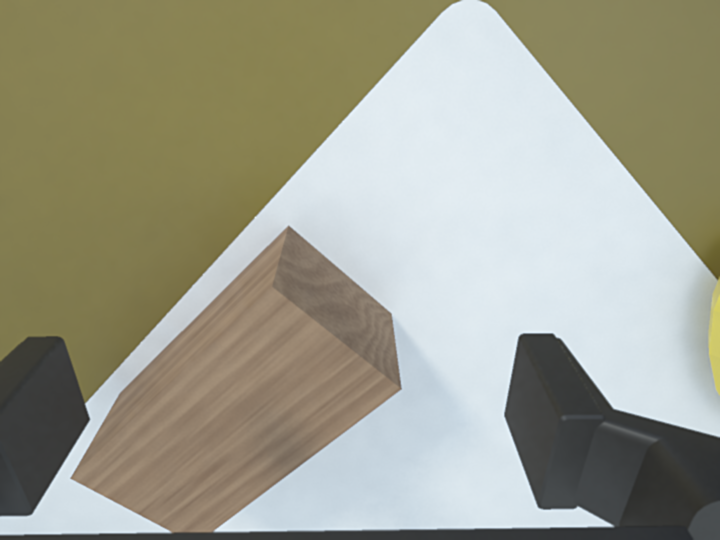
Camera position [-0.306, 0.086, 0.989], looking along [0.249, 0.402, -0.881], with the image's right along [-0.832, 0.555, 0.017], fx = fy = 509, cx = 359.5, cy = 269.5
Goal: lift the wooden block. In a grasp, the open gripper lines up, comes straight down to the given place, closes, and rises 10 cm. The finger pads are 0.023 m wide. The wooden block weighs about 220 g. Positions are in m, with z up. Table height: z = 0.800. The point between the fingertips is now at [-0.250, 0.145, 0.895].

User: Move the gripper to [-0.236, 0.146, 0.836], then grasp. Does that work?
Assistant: No.

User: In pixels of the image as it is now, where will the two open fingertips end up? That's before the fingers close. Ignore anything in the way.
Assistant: [134, 286] and [428, 285]
